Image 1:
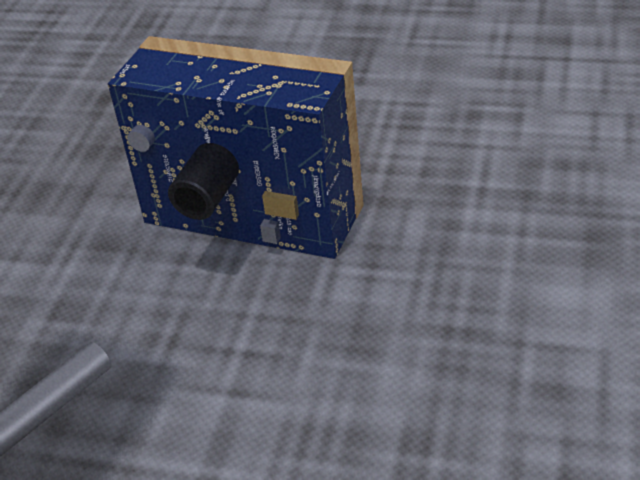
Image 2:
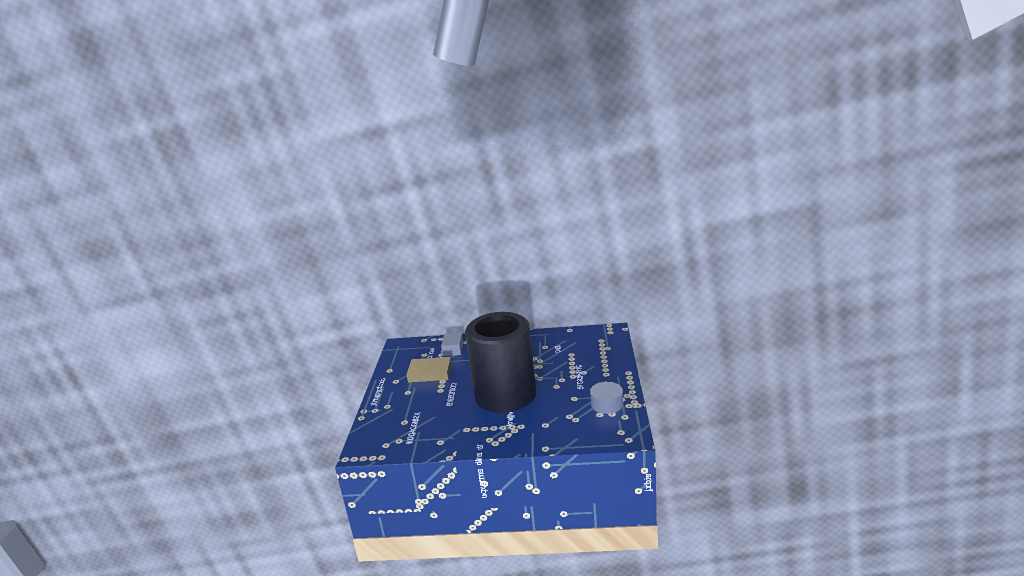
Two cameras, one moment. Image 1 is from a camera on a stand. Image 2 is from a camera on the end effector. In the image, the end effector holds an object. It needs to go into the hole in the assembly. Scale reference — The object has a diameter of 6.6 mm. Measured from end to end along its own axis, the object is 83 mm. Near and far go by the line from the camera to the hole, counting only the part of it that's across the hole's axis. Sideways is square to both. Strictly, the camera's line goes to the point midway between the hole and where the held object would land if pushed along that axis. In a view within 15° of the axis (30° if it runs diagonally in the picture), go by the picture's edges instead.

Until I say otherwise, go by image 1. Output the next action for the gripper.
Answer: Swing the object's rear end 16.6° to the right and 11.5° toward the viewer, pivoting on its tip. Move the object 2.9 mm to the left and 1.1 mm toward the viewer. Then slide it straight in.
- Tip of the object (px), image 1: (100, 355)
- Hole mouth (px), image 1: (189, 201)
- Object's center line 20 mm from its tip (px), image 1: (19, 419)
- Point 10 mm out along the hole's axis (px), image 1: (170, 229)
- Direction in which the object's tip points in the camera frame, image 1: [0.65, -0.54, 0.53]
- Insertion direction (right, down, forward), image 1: [0.35, -0.65, 0.68]
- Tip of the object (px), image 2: (453, 59)
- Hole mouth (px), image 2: (497, 325)
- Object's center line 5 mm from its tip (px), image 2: (461, 25)
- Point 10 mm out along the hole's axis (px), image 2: (490, 274)
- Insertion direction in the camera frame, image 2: [0.10, 0.90, 0.43]
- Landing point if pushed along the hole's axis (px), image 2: (488, 319)
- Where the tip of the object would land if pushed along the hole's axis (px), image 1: (198, 211)

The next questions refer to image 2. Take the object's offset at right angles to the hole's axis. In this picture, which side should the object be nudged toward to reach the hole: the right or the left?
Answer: It should be nudged toward the right.

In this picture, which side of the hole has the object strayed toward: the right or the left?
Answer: It has strayed toward the left.
